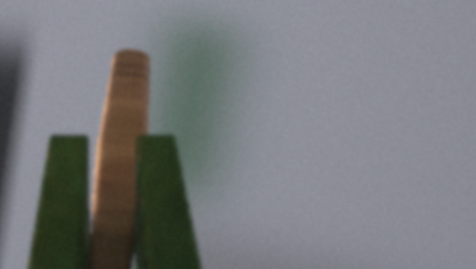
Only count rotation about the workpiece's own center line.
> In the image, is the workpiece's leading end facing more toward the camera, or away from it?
away
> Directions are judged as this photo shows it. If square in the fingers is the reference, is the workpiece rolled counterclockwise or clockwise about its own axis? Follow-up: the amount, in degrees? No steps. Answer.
clockwise, 4.7 degrees
